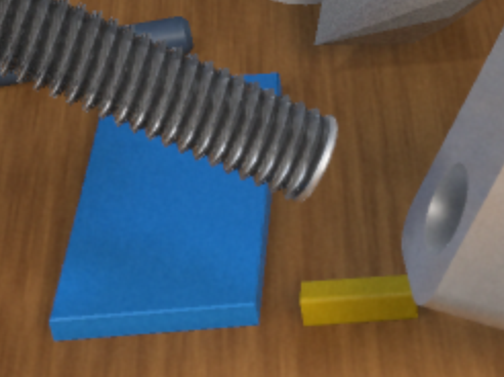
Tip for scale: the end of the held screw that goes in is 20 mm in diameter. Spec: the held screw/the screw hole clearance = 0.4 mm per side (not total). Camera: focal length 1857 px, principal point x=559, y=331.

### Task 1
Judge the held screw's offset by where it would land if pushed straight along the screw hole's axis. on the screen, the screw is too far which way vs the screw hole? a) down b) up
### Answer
b

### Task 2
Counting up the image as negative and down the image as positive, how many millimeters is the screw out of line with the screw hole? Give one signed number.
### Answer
-1 mm

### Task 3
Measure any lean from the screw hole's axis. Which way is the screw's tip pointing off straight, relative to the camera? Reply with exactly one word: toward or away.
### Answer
toward

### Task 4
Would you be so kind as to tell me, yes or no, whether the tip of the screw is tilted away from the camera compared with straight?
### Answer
No

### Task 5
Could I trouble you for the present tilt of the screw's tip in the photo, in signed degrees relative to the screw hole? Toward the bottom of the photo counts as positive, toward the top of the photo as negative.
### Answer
+6°

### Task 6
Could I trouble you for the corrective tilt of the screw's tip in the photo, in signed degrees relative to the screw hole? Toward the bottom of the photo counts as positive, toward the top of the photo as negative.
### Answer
-6°

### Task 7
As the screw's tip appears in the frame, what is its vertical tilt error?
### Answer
Tip tilted down
